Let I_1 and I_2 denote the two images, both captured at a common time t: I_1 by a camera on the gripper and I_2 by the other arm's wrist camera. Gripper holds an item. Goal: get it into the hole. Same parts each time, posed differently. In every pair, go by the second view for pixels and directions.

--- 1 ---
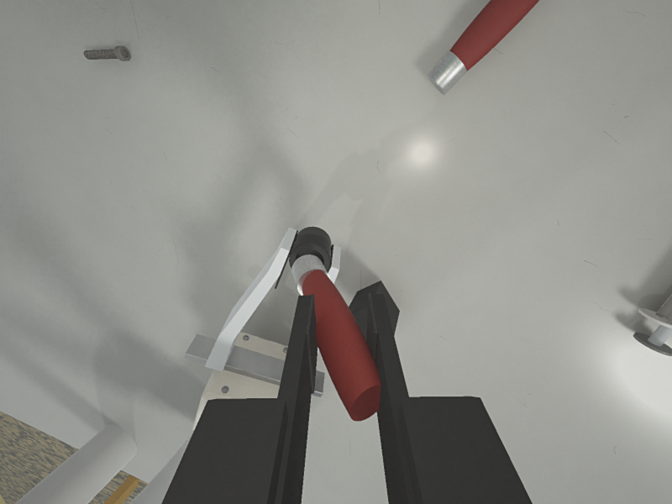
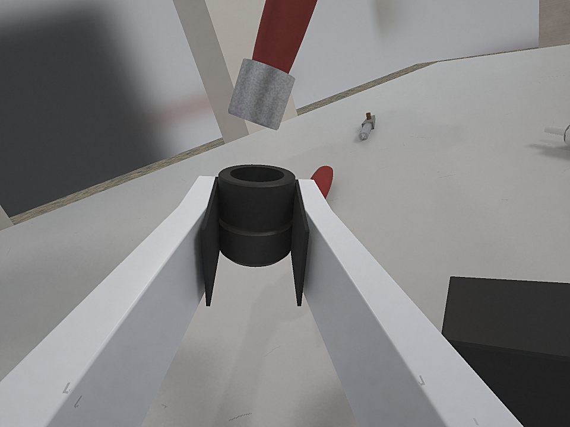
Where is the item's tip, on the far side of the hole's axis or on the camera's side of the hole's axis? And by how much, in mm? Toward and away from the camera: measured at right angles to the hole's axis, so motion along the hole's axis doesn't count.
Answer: 3.9 mm to the far side
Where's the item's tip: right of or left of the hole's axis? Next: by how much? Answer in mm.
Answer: 1.5 mm left
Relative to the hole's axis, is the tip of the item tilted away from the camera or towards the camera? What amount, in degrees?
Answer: 7° towards

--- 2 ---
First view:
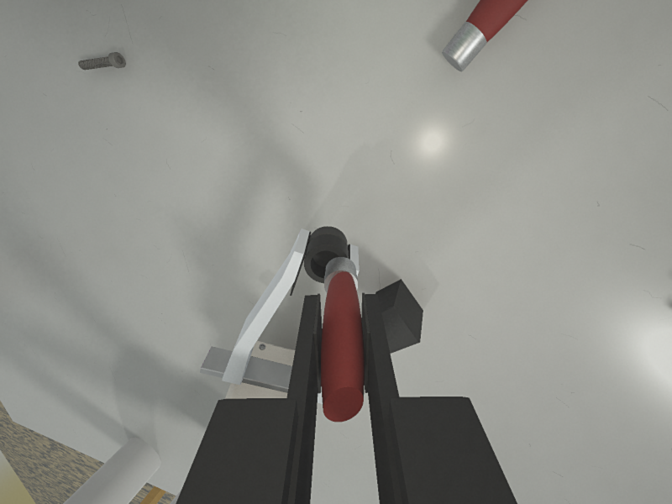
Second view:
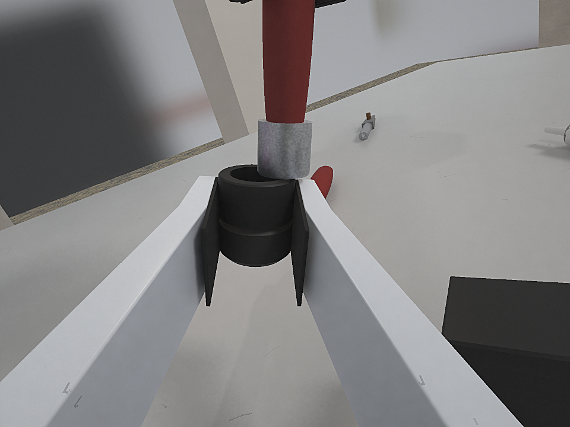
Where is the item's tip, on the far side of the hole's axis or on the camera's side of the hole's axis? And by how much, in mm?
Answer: 0.2 mm to the far side
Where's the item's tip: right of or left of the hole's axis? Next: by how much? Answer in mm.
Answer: 7.1 mm right
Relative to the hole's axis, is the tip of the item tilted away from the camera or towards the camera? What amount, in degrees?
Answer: 3° towards

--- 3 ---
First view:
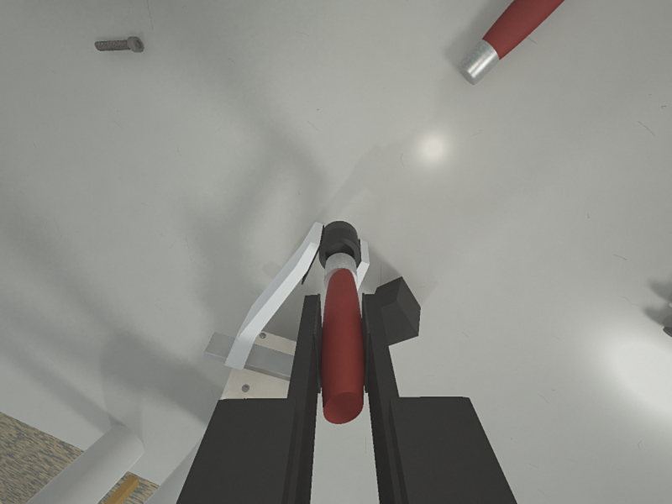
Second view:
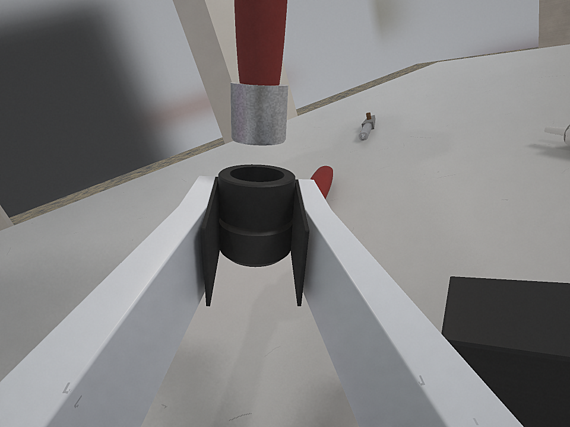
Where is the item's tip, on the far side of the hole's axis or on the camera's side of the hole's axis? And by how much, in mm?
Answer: 0.1 mm to the far side
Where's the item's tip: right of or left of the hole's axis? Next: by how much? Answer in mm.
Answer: 0.2 mm right
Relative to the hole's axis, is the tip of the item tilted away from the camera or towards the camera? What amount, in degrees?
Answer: 0°

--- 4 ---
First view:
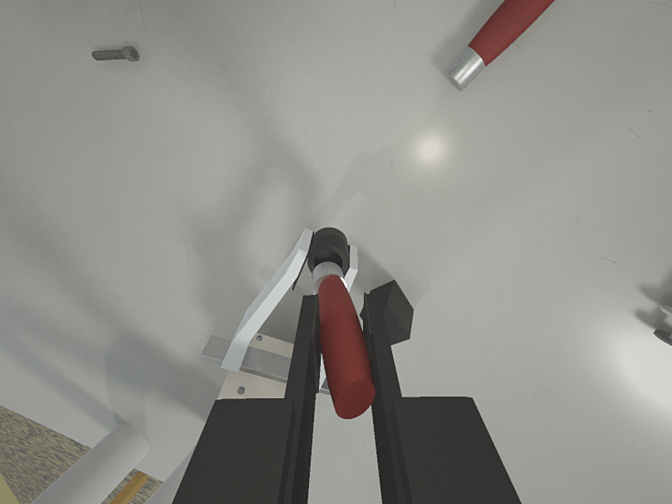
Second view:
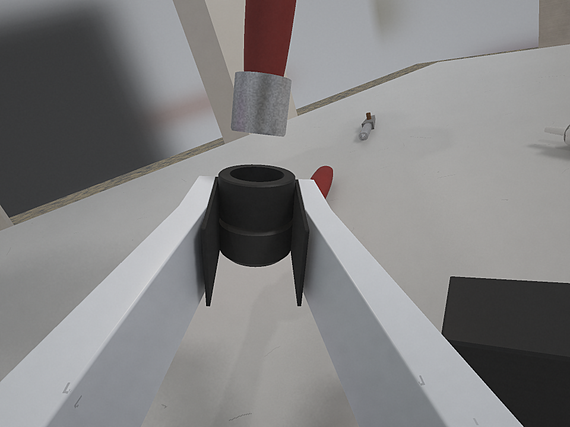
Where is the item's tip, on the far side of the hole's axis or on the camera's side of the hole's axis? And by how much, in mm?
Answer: 0.2 mm to the camera's side
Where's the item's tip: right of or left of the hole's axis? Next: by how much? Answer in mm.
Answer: 0.0 mm
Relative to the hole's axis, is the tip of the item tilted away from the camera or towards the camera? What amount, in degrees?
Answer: 9° towards

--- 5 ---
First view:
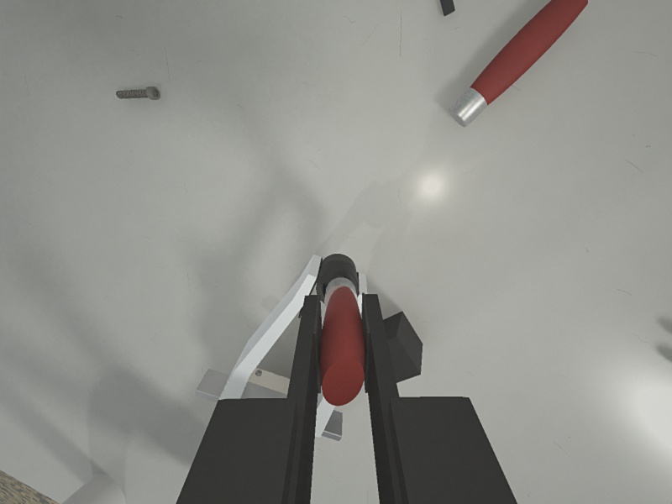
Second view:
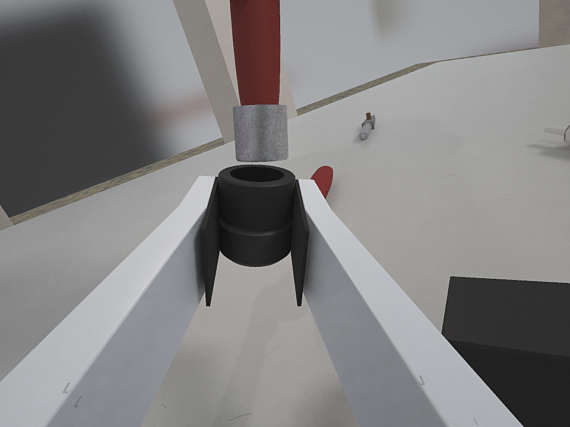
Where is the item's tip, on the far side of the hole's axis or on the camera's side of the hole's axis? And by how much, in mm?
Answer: 1.2 mm to the far side
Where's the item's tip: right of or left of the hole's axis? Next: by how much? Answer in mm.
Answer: 1.3 mm right
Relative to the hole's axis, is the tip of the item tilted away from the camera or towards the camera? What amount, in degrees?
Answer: 9° towards

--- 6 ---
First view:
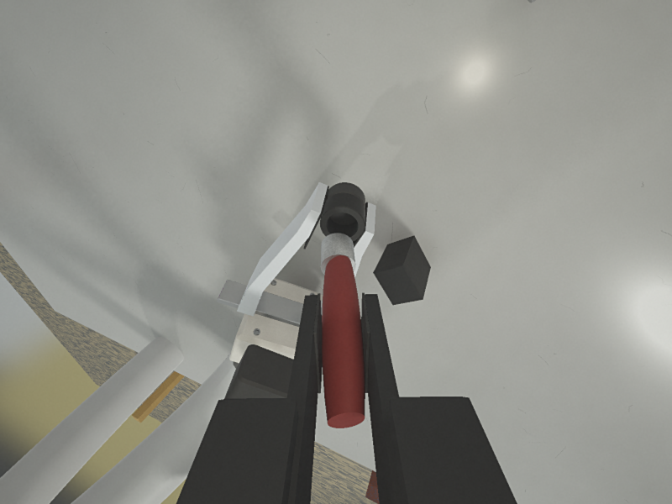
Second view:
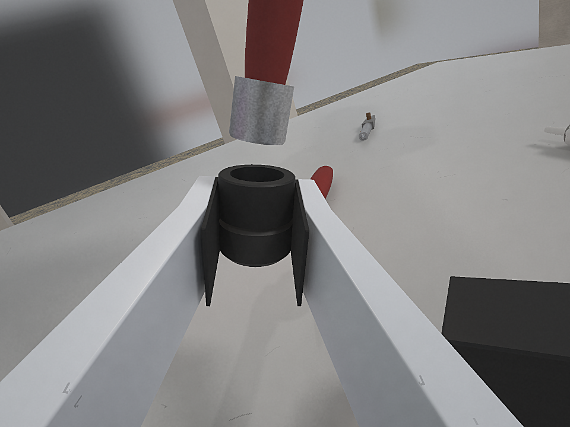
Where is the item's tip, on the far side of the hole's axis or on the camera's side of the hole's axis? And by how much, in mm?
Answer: 3.4 mm to the camera's side
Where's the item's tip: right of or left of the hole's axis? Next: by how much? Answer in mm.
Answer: 0.2 mm left
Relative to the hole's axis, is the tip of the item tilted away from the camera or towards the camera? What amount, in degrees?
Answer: 2° towards
